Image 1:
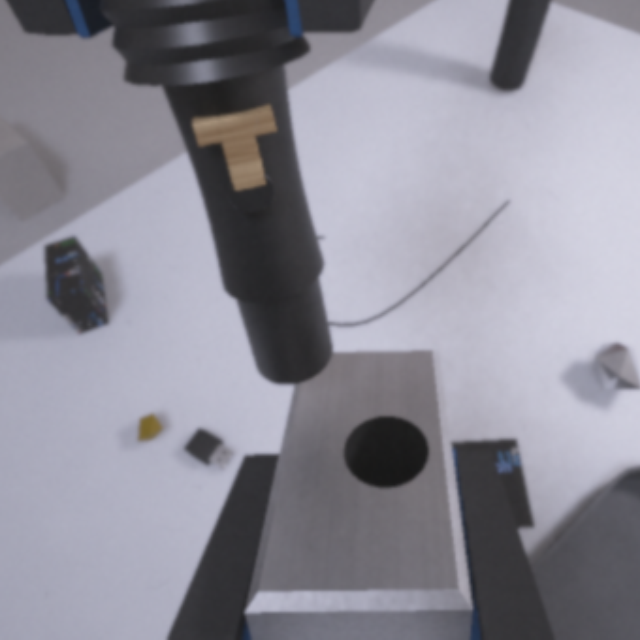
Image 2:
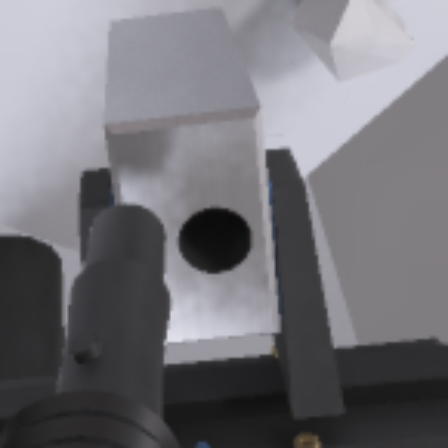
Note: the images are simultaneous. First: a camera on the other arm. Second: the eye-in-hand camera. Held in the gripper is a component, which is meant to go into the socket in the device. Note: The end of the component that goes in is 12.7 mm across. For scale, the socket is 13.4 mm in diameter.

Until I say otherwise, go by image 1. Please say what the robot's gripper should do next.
Tilt the component's tail end 5° right and 2° to the far side, pivoting on its leading end. Shift the component 13.1 mm right and 11.4 mm to the near side. Then slide it straight in.
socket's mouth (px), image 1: (386, 449)
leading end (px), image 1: (295, 356)
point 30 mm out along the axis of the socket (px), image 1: (381, 290)
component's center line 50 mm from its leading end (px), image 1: (217, 43)
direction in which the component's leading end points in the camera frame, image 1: [0.10, 0.87, 0.48]
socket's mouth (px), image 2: (215, 240)
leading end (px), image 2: (128, 234)
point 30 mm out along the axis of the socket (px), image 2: (235, 348)
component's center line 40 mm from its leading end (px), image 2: (105, 420)
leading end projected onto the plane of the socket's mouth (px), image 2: (127, 203)
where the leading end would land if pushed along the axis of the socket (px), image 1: (301, 405)
